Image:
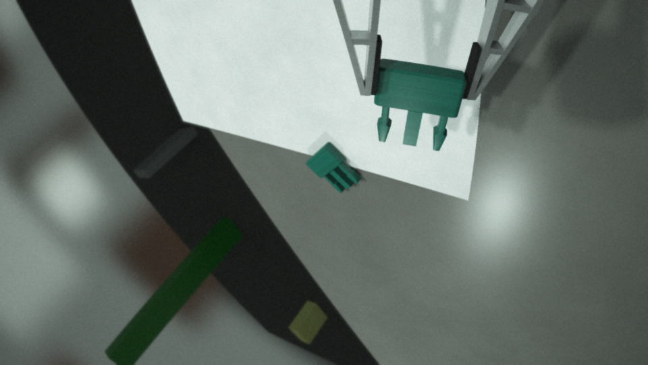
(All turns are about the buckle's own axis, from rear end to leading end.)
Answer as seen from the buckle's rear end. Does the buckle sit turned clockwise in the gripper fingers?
Yes
